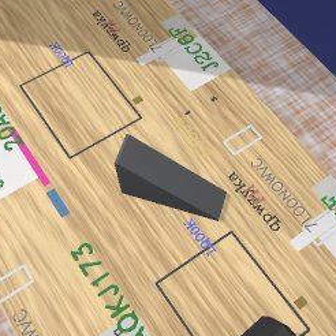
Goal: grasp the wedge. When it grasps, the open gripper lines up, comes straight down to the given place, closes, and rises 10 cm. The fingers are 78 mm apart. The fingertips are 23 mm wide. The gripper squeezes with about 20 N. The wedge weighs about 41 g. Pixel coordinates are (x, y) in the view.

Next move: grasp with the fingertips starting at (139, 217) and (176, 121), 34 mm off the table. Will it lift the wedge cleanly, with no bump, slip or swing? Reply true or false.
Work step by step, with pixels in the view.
Way in: clear.
The fingers overlap it by 5 mm from their tips.
Width at the pads: 22 mm
Once gripped, the pads press on it head-on.
Weight: about 41 g
Center of mass: (159, 179), 8 mm horizontally from the middle of where it's gripped
The pads can hold that.
Answer: true
